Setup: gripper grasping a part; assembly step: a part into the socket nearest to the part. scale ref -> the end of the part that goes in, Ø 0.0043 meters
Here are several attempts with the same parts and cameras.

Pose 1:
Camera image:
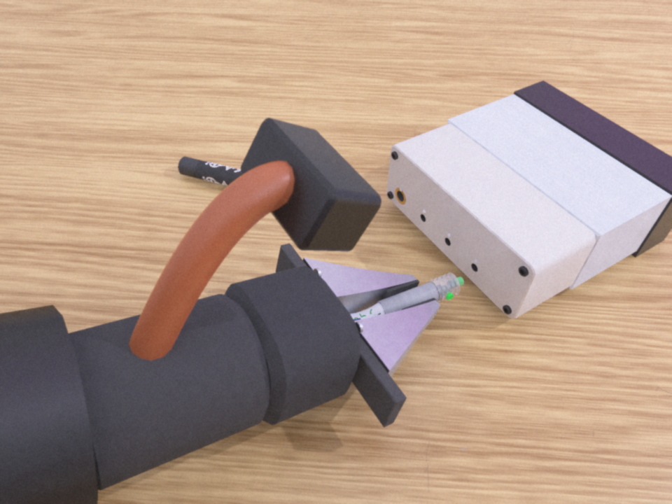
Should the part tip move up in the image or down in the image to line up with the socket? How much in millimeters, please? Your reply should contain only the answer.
Up, 2.8 mm

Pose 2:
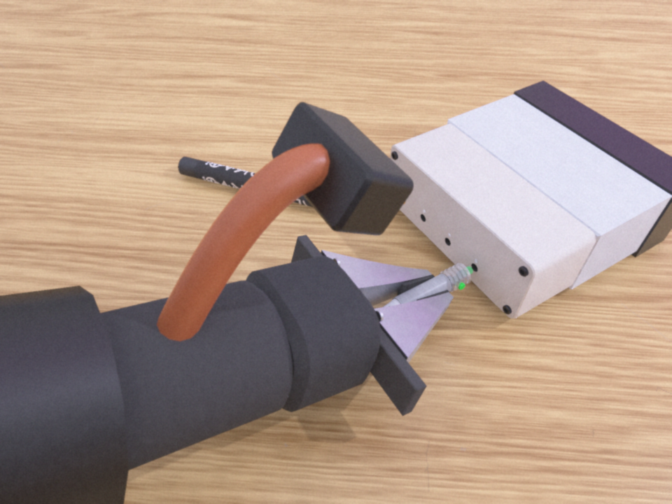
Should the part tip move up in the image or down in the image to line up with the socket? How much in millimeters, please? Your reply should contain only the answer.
0.0 mm

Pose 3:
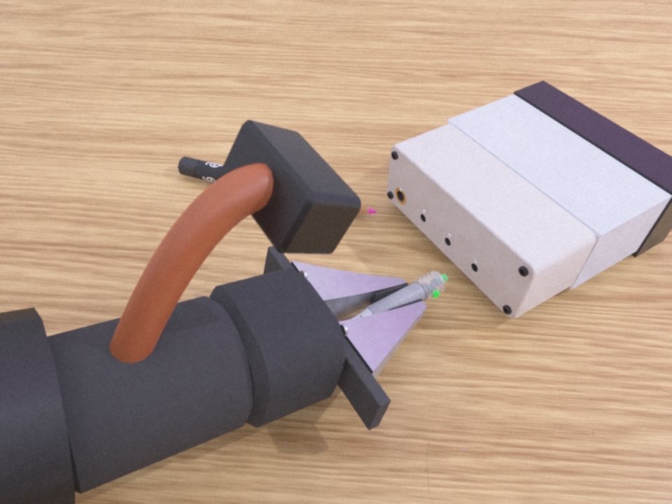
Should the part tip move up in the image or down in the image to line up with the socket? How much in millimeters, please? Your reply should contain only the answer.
Down, 2.6 mm

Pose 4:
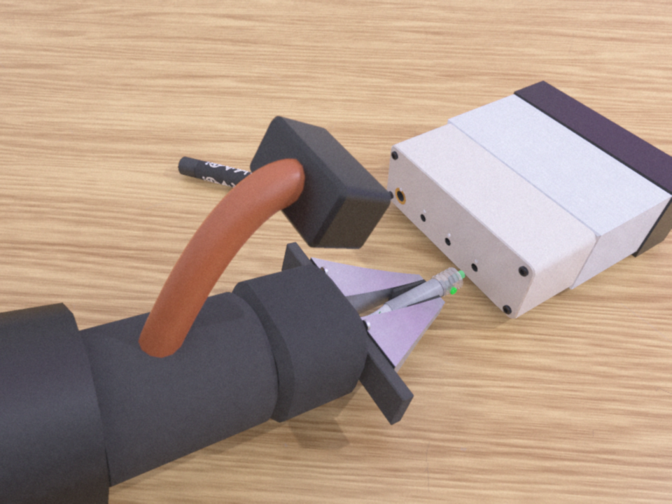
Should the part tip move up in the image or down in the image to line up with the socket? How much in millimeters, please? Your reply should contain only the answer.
0.0 mm
